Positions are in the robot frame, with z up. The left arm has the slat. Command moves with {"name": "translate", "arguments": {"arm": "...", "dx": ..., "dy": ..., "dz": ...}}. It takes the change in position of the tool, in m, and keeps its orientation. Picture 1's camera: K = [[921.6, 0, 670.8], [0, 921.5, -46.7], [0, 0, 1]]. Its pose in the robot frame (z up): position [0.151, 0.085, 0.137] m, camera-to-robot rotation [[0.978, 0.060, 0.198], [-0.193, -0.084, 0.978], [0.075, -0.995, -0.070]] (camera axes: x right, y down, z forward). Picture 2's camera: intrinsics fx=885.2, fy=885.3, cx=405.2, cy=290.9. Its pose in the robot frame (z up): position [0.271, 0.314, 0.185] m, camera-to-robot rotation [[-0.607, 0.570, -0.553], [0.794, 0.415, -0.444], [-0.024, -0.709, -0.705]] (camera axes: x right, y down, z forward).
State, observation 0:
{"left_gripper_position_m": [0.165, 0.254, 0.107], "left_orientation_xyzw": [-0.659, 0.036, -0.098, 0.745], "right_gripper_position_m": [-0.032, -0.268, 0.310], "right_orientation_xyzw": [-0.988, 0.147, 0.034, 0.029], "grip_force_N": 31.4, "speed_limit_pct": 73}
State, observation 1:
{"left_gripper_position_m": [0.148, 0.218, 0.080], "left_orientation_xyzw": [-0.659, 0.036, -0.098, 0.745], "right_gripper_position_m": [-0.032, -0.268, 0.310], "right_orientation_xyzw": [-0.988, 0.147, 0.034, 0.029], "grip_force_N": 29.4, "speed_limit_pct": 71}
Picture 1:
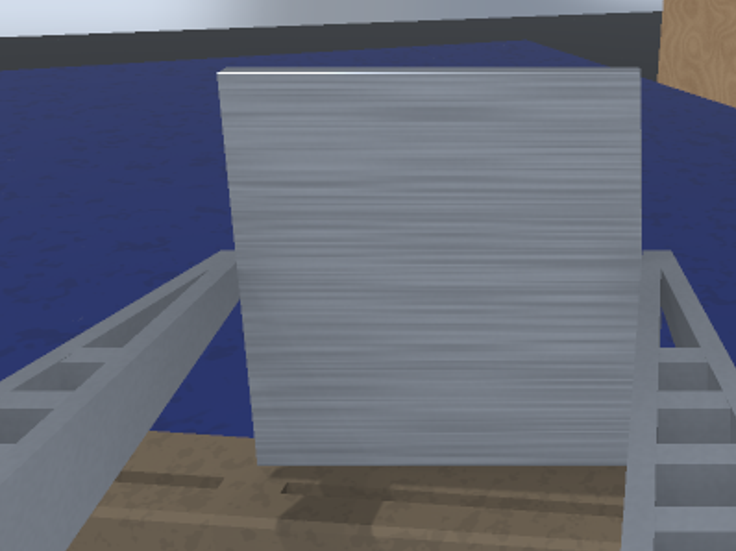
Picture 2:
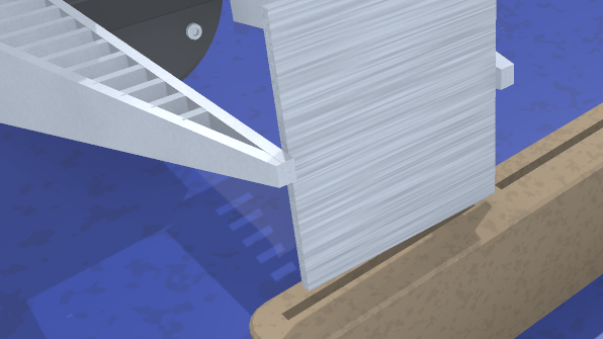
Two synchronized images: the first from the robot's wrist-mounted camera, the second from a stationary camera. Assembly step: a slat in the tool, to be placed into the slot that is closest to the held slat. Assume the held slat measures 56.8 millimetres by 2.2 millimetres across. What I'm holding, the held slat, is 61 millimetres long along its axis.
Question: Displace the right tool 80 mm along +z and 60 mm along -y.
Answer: {"name": "translate", "arguments": {"arm": "right", "dx": 0.000, "dy": -0.060, "dz": 0.080}}
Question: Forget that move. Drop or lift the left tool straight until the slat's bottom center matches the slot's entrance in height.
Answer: {"name": "translate", "arguments": {"arm": "left", "dx": 0.000, "dy": 0.000, "dz": -0.004}}
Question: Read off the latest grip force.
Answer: 29.4 N
